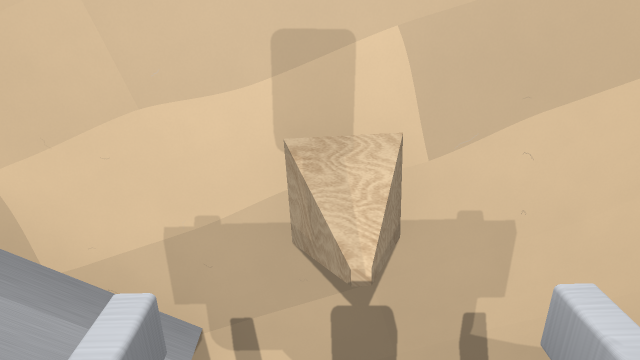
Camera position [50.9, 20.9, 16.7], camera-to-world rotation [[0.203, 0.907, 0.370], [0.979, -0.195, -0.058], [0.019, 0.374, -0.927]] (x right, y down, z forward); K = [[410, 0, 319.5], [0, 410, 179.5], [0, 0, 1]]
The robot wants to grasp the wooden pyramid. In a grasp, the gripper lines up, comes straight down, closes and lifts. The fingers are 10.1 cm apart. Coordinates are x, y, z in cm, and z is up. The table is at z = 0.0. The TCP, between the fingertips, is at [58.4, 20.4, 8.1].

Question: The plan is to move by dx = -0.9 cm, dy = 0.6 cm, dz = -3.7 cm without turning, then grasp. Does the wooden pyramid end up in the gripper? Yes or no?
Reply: Yes

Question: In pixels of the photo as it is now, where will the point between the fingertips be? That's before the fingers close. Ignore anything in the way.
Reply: [356, 219]

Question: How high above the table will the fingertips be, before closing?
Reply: 4.3 cm

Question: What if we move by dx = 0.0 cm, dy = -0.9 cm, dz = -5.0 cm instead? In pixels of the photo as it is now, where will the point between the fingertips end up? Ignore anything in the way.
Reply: [317, 232]
